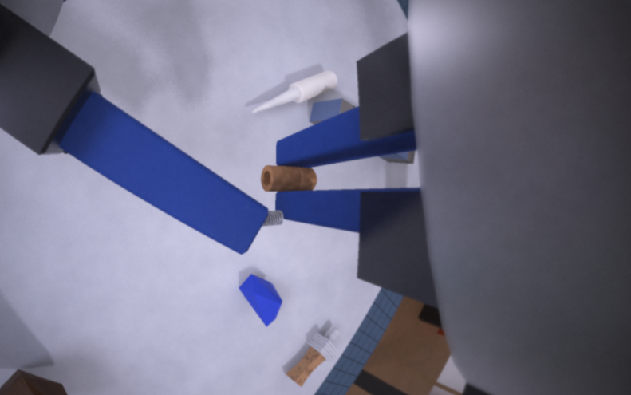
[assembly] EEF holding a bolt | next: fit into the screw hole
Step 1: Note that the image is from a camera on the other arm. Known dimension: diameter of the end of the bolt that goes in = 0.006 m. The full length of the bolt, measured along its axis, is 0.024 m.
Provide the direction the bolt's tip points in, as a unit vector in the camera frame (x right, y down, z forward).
[0.87, -0.04, 0.48]

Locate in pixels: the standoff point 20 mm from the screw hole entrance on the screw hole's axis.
(222, 177)

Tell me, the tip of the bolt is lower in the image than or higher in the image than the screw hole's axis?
Lower

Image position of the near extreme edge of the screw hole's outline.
(270, 177)

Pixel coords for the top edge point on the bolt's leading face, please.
(280, 210)

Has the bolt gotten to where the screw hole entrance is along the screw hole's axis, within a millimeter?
Yes

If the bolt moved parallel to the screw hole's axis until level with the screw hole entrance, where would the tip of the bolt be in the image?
(280, 217)

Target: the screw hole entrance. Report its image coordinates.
(266, 178)

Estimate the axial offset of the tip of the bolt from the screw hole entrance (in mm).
0.2 mm

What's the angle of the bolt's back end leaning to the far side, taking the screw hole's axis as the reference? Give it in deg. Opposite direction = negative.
1

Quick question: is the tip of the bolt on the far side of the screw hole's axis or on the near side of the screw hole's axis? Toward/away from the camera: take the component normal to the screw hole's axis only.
Near side

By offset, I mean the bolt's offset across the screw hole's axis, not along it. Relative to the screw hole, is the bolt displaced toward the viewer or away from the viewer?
Toward the viewer

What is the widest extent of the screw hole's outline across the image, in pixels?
15 px

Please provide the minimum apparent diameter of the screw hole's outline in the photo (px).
7 px

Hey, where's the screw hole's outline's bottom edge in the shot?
(266, 185)

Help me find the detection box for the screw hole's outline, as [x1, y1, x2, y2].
[263, 170, 270, 185]

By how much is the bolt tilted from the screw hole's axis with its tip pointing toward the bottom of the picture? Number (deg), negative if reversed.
-1

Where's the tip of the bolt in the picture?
(280, 217)

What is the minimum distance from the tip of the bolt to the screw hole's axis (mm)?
20.0 mm
